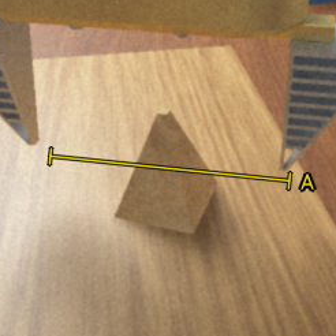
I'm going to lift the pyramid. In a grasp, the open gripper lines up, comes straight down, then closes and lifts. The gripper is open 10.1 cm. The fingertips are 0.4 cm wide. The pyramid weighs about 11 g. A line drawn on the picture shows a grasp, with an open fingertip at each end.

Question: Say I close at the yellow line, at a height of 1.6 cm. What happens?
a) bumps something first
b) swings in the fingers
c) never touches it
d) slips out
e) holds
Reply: e
